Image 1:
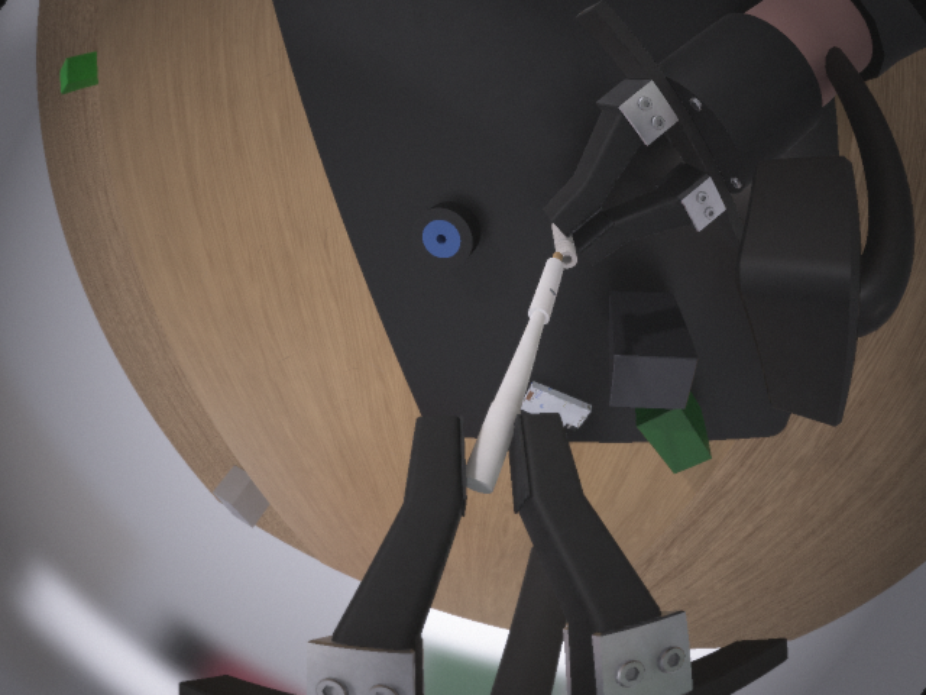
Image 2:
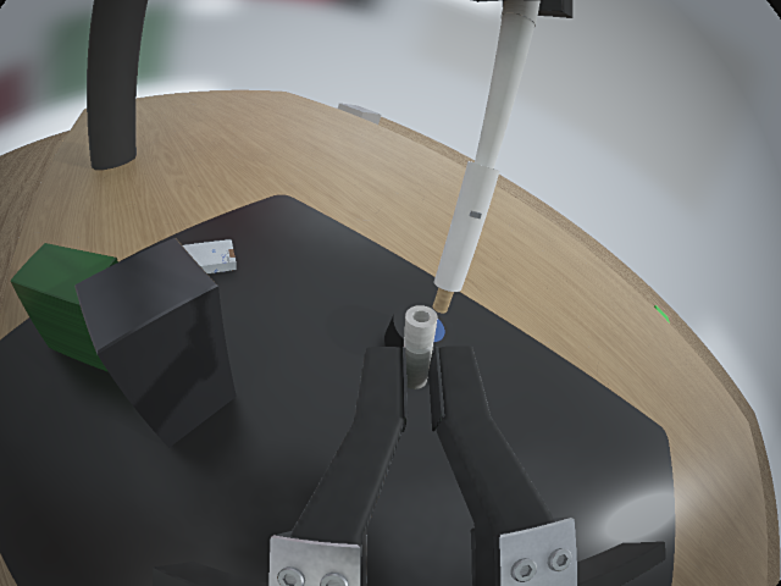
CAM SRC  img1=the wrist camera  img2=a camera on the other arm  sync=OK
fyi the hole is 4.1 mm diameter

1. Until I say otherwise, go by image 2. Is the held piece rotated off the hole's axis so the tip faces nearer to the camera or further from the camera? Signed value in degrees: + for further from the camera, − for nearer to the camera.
-11

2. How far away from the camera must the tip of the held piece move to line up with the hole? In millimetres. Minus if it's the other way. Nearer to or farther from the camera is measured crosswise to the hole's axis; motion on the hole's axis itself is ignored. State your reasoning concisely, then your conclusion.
Image 2: tip at [439, 308], hole at [421, 316]
Image 1: tip at [558, 256], hole at [567, 260]
Let g be the gap along the axis, d the offset away from image 2's camera, and s the offset to the right in image 2
s ≈ 4.1 mm
In image 2 it looks 2.1 mm out along the axis: 0.74 g + 0.68 d - 0.03 s = 2.1
In image 1 it looks -2.9 mm across the axis (right is positive): -0.95 d - 0.3 s = -2.9
Solving: g = 1.4 mm, d = 1.8 mm
Final answer: -1.8

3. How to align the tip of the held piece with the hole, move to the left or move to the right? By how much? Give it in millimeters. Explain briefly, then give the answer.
Tip at [439, 308], hole at [421, 316]
Gap along the axis ≈ 1.4 mm
Pushed straight in, it lands at [439, 313]
Its miss has a component of 17.1 px to the right
Scale that way ≈ 4.21 px/mm
Offset = 17.1 / 4.21 = 4.1 mm
Final answer: 4.1 mm left

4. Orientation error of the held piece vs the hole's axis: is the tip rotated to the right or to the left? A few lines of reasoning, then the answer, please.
Tip at [439, 308]
50 mm back along its center line: [503, 90]
If it were straight, that would be at [464, 75]
The difference has a component of 45.2 px to the right
At about 5.59 px/mm, that's 45.2 / 5.59 = 8.1 mm
Its rear end leans asin(8.1 / 50) = 9° that way, so its tip points to the left
Final answer: Left
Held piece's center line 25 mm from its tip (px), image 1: [544, 297]
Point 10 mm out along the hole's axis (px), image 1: [570, 276]
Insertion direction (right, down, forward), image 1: [0.13, -0.77, 0.63]
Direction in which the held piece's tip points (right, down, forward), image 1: [0.37, -0.71, 0.60]
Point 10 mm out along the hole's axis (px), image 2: [424, 281]
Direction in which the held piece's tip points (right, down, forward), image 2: [-0.19, 0.84, 0.50]
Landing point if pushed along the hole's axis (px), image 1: [557, 253]

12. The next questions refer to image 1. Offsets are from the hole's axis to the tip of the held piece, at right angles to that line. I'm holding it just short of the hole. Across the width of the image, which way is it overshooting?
To the left.
